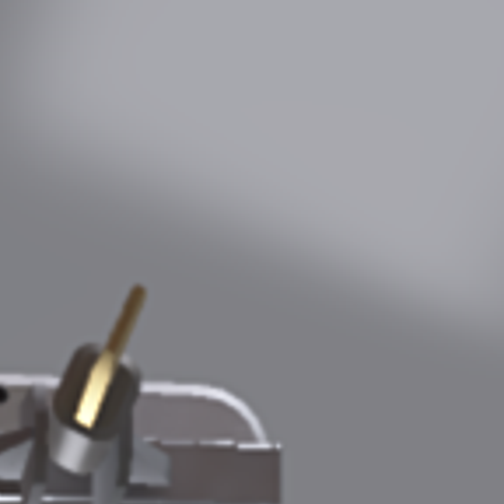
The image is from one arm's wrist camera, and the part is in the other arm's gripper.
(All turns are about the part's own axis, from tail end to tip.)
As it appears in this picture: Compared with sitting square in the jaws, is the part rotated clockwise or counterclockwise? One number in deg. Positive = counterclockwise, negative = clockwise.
-25
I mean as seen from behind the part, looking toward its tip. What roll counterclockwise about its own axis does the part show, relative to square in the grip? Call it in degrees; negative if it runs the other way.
25
